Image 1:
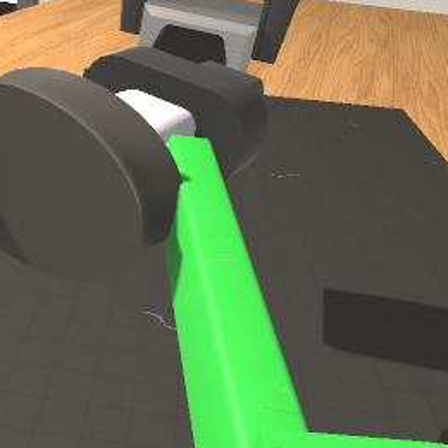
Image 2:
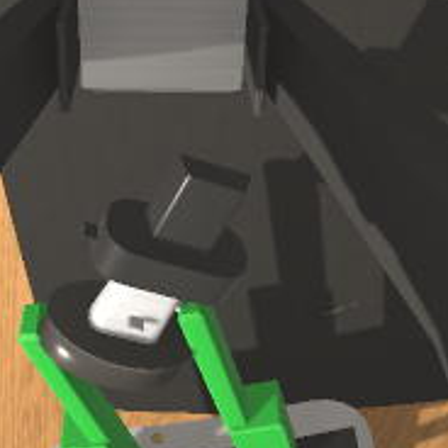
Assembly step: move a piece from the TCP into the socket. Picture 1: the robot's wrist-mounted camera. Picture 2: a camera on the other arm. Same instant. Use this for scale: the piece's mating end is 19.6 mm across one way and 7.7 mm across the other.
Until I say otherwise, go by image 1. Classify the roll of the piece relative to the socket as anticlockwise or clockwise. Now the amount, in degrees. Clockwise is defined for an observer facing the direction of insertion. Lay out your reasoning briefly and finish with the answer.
Across its tip, its midline runs from (229, 97) to (235, 69)
Matched to the socket, that would run from (229, 97) to (235, 69)
So it's rolled about 0°
Final answer: 0°
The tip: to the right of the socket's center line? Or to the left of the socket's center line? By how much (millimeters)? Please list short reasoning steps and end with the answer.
Tip at (232, 83), socket at (190, 46)
Gap along the axis ≈ 27.1 mm
Pushed straight in, it lands at (240, 52)
Its miss has a component of 48.8 px to the right
Scale that way ≈ 3.58 px/mm
Offset = 48.8 / 3.58 = 13.6 mm
Final answer: Right, 13.6 mm
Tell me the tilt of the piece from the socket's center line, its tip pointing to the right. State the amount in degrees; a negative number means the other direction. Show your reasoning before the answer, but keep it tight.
Tip at (232, 83)
50 mm back along its center line: (113, 139)
If it were straight, that would be at (209, 173)
The difference has a component of 102.1 px to the left
At about 5.54 px/mm, that's 102.1 / 5.54 = 18.4 mm
Its back end leans asin(18.4 / 50) = 22° that way, so its tip points to the right
Final answer: 22
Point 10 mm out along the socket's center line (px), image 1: (185, 56)
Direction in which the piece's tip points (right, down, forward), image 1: [0.57, -0.27, 0.78]
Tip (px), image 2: (217, 174)
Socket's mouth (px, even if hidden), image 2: (157, 74)
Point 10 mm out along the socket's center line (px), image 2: (157, 112)
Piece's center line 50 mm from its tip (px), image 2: (139, 299)
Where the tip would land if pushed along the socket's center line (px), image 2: (223, 78)
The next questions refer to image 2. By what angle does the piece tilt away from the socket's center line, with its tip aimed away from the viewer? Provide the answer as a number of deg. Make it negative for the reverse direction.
1
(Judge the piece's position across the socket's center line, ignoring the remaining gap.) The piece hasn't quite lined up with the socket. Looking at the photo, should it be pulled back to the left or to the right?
It should be pulled back to the left.
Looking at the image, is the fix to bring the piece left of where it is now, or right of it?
The fix is to bring it left.
